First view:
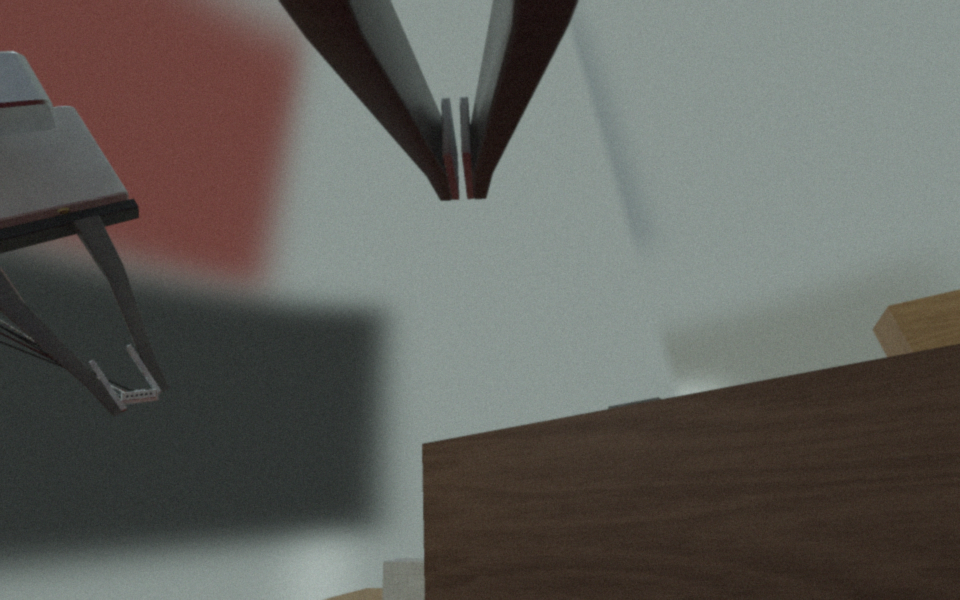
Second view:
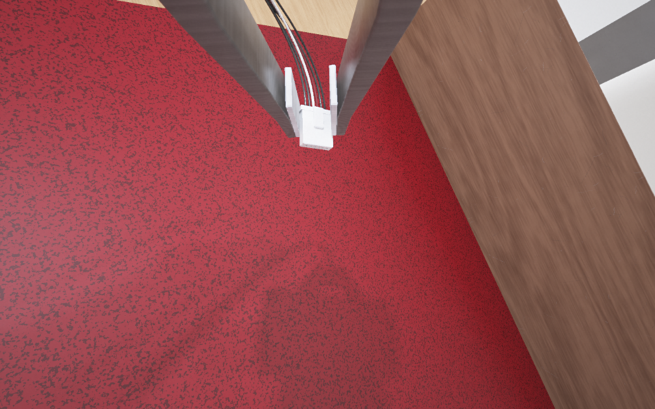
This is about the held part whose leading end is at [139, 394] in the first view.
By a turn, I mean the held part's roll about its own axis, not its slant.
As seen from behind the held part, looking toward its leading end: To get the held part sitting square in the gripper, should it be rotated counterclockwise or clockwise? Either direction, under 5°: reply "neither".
Clockwise
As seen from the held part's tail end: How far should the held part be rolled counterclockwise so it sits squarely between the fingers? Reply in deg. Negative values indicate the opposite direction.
-26
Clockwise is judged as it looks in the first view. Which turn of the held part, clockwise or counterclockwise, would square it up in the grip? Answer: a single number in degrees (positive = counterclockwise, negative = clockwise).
26
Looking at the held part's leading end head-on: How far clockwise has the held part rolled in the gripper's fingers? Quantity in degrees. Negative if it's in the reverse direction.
26
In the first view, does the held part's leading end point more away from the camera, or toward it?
Toward
